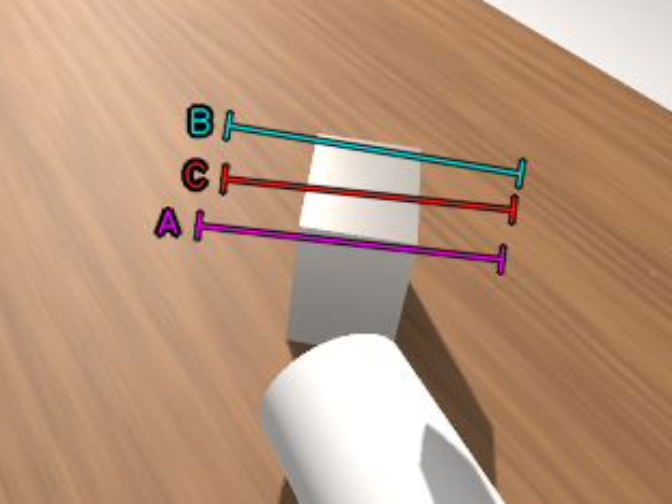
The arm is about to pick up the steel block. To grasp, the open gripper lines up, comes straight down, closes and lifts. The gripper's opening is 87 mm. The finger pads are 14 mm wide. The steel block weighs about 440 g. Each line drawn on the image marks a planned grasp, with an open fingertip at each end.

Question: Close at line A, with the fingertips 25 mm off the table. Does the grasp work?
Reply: Yes
